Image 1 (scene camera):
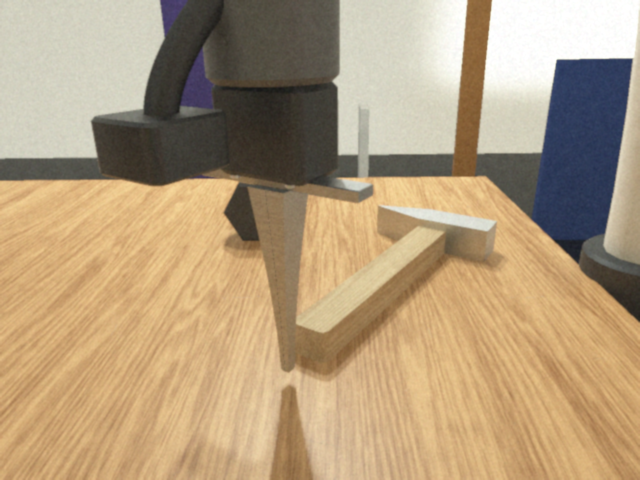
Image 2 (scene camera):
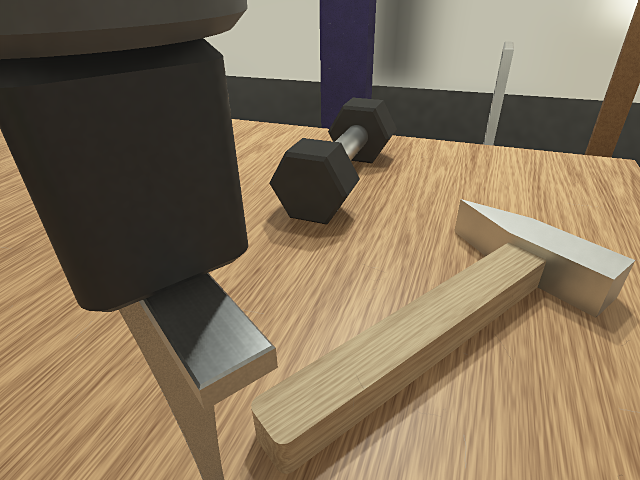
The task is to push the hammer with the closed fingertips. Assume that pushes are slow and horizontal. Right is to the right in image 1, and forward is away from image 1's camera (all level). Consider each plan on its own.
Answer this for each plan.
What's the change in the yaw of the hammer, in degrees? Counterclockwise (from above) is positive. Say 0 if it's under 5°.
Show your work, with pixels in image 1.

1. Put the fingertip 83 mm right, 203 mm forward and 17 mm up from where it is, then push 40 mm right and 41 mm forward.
Center of mass: (436, 235)
Path: (387, 221) to (421, 206)
Looking along the push, its line passes 41 mm left of the center of mass.
Pushing on the left turns it clockwise.
Answer: -34

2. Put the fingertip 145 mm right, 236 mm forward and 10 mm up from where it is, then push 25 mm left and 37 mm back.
Center of mass: (436, 235)
Path: (444, 215) to (426, 229)
Looking along the push, its line passes 11 mm right of the center of mass.
Pushing on the right turns it counterclockwise.
Answer: 12
